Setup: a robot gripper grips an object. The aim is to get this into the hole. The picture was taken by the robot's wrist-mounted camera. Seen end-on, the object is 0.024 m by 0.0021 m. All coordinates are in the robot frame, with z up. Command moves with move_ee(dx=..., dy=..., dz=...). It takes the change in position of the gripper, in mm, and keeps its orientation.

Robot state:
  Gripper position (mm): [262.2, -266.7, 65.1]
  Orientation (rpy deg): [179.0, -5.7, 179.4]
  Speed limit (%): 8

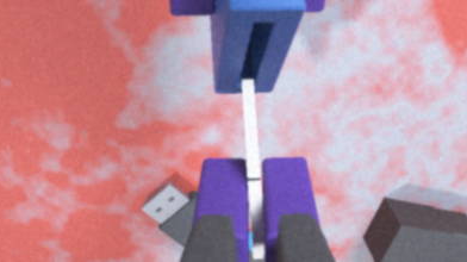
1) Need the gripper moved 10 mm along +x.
move_ee(dx=10.0, dy=0.0, dz=0.0)
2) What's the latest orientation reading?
[179.0, -5.7, 179.4]
